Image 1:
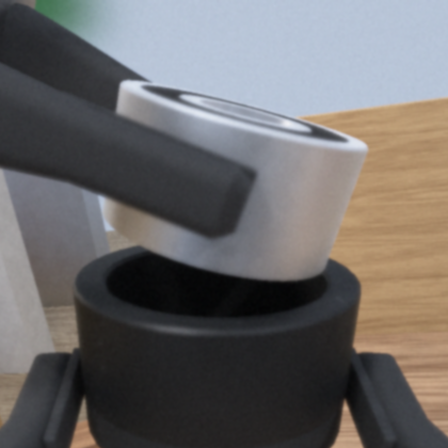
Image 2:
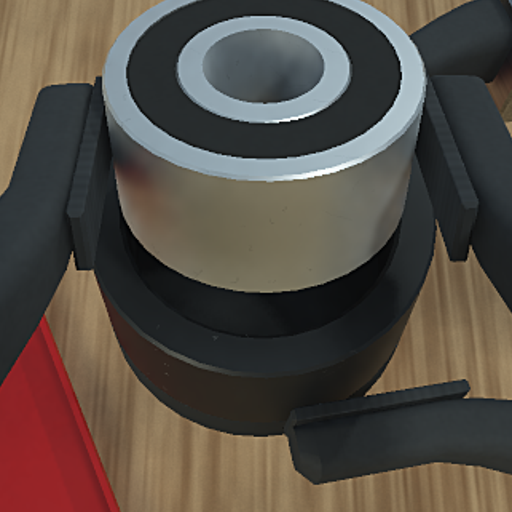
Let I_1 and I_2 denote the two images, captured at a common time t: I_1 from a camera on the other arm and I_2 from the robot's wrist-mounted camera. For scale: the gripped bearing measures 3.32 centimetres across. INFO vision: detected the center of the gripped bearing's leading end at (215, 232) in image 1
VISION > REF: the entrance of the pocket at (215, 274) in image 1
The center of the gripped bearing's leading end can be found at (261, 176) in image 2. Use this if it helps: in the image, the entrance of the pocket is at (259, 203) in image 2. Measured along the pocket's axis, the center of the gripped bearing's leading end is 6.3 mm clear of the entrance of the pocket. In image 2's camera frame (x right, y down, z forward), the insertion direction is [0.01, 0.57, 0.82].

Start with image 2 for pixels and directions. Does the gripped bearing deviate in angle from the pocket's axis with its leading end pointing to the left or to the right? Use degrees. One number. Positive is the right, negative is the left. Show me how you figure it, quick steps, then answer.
Leading end at (261, 176)
10 mm back along its center line: (262, 110)
If it were straight, that would be at (263, 126)
The difference has a component of 1.3 px to the left
At about 9.34 px/mm, that's 1.3 / 9.34 = 0.1 mm
Its tail end leans asin(0.1 / 10) = 1° that way, so its leading end points to the right
Final answer: 1

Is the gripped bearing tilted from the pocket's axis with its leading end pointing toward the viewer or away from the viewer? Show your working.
If it were straight, the gripped bearing would be seen about 32° from end-on
It's seen about 45° from end-on
Its tail end leans 45 - 32 = 13° away from the viewer, so its leading end points toward the viewer
Final answer: toward
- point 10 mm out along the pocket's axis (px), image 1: (217, 206)
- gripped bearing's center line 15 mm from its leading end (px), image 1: (243, 123)
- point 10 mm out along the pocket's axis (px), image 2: (261, 158)
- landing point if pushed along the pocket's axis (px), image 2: (260, 204)
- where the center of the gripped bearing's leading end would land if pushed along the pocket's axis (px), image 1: (215, 274)

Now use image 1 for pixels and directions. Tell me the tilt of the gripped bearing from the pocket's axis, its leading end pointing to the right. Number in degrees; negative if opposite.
-13

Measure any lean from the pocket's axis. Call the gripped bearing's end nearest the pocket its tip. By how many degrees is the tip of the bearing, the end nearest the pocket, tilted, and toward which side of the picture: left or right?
13° to the left
